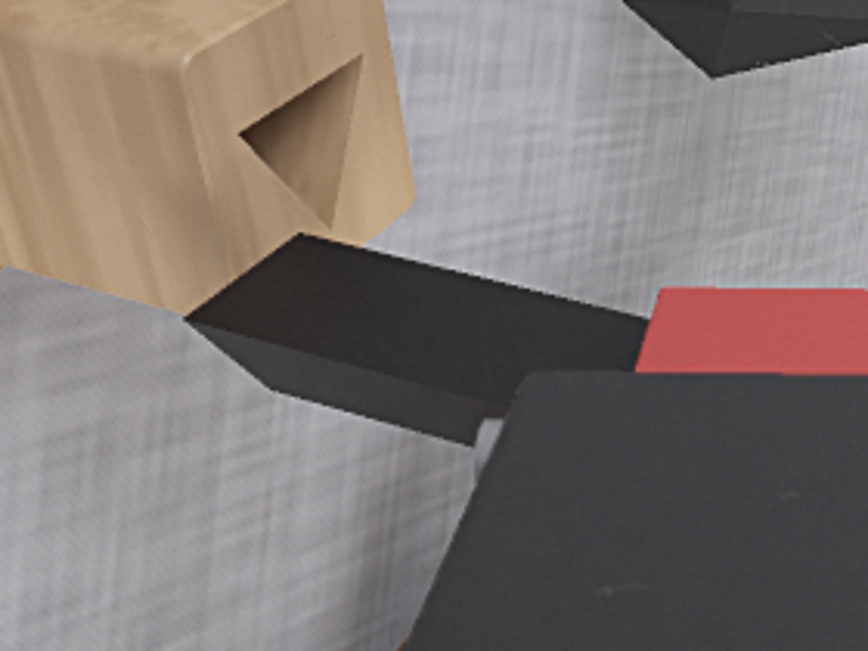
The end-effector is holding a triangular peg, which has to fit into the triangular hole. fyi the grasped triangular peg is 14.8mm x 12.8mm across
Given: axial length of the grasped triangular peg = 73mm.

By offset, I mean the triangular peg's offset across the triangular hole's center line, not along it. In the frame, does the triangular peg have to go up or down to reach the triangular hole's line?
It has to go up in the frame.
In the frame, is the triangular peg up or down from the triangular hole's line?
It's down from the line in the frame.
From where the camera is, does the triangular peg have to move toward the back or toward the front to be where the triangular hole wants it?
back
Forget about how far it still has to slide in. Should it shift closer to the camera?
No
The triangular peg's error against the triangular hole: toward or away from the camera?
Toward
